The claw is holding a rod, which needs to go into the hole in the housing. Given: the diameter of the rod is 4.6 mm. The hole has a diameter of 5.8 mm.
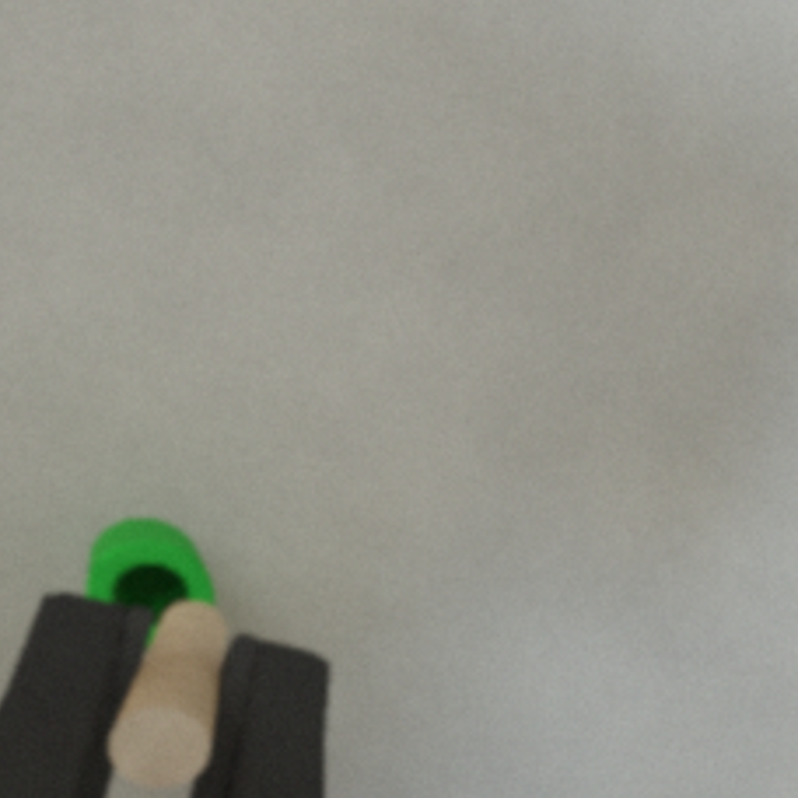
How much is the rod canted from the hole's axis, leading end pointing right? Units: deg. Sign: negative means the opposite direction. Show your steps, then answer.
Leading end at (193, 628)
30 mm back along its center line: (177, 687)
If it were straight, that would be at (213, 693)
The difference has a component of 35.4 px left
At about 17.45 px/mm, that's 35.4 / 17.45 = 2.0 mm
Its tail end leans asin(2.0 / 30) = 4° that way, so its leading end points right
So: 4

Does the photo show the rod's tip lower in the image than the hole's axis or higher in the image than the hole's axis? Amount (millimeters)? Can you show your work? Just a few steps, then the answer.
Leading end at (193, 628), hole at (151, 595)
Gap along the axis ≈ 9.6 mm
Pushed straight in, it lands at (188, 612)
Its miss has a component of 20.0 px down in the image
Scale that way ≈ 11.21 px/mm
Offset = 20.0 / 11.21 = 1.8 mm
So: lower, 1.8 mm

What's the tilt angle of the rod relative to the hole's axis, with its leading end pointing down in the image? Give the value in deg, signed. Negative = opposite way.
1
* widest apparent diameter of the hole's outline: 78 px
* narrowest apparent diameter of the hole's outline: 64 px
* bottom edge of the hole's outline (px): (157, 627)
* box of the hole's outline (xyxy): [112, 563, 189, 627]
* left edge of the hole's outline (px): (112, 598)
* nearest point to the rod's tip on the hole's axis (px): (154, 610)
